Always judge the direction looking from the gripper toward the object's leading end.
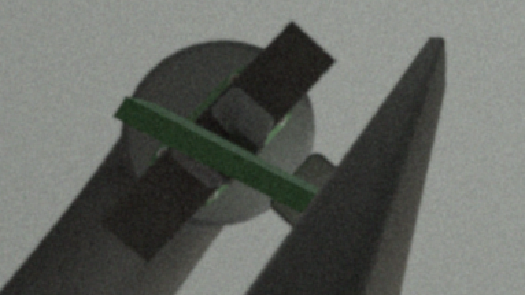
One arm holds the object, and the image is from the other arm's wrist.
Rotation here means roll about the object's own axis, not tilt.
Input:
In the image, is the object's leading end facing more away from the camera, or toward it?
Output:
toward

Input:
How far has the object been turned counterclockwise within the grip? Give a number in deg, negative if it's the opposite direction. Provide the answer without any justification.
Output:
-13

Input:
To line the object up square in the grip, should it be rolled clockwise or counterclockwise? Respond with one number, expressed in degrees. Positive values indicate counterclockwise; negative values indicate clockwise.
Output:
13
